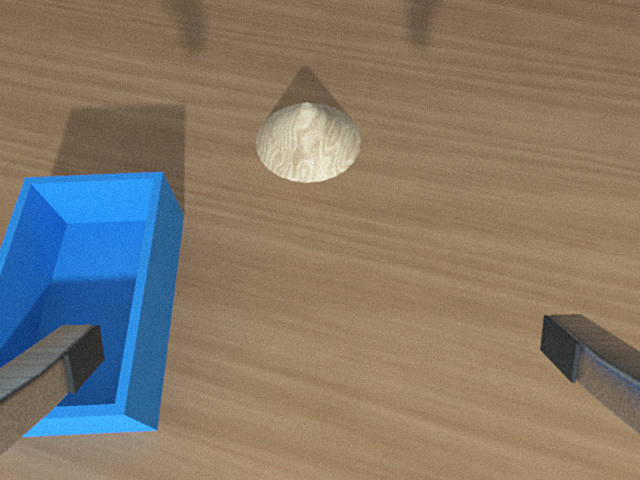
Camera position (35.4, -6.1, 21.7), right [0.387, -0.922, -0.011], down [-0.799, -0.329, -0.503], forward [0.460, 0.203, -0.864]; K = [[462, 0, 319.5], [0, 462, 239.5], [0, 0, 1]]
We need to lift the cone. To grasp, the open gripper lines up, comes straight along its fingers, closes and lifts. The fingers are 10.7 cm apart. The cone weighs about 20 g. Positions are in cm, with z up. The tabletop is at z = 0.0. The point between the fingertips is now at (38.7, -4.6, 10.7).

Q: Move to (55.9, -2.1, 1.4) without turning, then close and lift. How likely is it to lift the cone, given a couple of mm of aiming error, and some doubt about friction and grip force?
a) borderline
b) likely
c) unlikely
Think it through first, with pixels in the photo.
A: Open fingertips: (306, 116) and (484, 112)
Their height above the table: 1.4 cm
Way in: a finger hits the cone at (305, 124).
Answer: c

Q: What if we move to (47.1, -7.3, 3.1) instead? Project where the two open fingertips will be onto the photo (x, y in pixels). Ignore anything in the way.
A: (331, 250) and (564, 245)

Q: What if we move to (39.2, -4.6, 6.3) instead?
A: (168, 368) and (490, 361)
